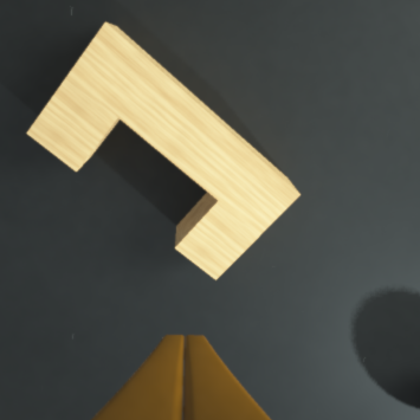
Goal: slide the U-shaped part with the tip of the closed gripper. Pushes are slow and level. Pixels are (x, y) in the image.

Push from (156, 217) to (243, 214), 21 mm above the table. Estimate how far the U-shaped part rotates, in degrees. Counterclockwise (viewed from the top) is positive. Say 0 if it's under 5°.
24
